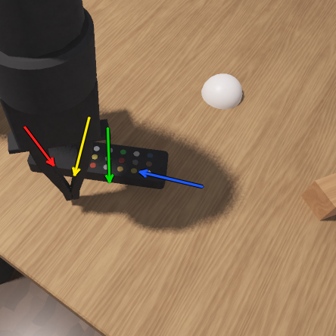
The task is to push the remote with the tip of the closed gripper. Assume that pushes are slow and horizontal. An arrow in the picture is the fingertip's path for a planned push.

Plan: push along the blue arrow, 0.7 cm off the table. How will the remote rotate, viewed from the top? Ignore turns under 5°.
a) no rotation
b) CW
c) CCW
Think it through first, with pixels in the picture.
The push goes from (202, 186) to (140, 172).
In the picture, it goes mostly left.
The center of mass is at (98, 161).
The push's line passes through the center of mass.
Pushing left, through the center of mass, slides it with almost no turn.
Answer: a
